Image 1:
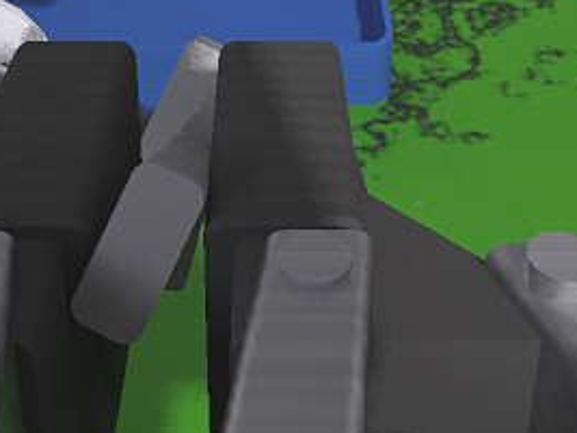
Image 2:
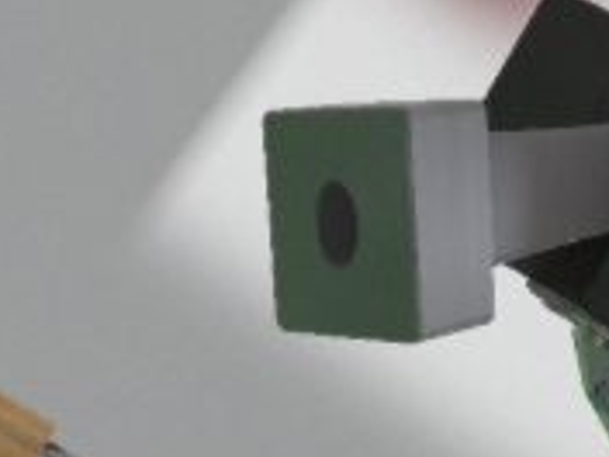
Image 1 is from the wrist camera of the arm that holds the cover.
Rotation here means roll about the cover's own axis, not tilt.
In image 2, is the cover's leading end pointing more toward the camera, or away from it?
toward
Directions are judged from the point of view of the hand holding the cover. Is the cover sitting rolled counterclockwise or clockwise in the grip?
clockwise
